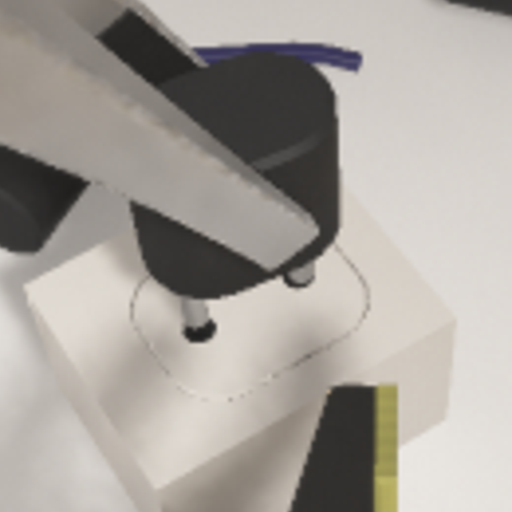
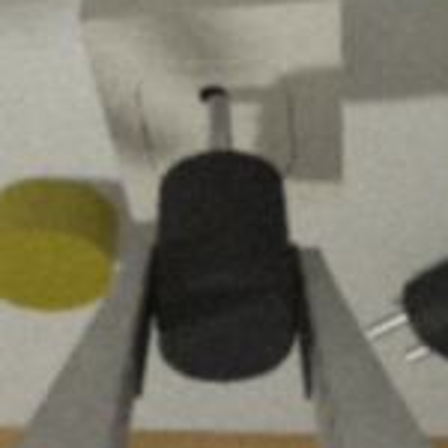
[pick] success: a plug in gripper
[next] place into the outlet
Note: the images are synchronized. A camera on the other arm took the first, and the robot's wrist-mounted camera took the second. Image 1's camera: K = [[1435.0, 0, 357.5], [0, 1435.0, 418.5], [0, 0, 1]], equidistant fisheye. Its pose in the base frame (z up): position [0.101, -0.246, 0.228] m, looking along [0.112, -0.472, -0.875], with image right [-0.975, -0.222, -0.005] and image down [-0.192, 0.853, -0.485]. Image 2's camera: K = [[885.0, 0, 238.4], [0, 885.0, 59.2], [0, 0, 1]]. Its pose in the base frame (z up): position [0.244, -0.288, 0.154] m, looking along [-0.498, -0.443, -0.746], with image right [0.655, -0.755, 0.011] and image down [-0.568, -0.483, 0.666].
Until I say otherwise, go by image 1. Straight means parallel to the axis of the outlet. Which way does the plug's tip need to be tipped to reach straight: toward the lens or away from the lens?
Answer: Away from the lens, by 2°.

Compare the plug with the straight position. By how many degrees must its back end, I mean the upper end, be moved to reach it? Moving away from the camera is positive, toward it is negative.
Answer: -2°

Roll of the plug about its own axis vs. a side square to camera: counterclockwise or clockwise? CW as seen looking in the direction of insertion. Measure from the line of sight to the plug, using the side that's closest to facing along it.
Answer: counterclockwise

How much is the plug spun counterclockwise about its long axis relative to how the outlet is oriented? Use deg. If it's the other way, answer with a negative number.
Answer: -6

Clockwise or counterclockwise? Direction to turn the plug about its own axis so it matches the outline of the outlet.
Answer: counterclockwise

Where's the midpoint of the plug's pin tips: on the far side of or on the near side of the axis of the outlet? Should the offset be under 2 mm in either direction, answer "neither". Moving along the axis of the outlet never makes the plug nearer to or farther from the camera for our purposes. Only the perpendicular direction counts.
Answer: neither

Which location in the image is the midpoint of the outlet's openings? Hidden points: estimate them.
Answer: (249, 301)

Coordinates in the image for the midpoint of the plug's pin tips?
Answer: (249, 296)

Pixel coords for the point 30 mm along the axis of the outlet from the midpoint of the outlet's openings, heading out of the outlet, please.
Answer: (235, 187)

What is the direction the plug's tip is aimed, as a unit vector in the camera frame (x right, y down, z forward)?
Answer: [0.02, 0.52, 0.86]

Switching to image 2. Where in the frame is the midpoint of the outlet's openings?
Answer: (218, 130)

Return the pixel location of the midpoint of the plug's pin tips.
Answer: (218, 136)

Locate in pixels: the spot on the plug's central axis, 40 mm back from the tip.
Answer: (226, 319)

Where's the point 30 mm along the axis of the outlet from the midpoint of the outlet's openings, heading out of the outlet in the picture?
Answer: (217, 258)

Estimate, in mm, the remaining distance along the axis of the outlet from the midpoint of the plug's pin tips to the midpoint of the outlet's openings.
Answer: 1 mm

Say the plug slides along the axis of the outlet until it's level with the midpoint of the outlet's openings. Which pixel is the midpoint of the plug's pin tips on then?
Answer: (218, 130)

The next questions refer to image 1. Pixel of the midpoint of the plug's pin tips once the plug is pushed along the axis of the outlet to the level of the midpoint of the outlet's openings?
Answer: (250, 301)

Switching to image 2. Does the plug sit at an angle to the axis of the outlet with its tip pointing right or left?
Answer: left

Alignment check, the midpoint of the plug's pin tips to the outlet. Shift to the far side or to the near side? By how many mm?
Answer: 0 mm
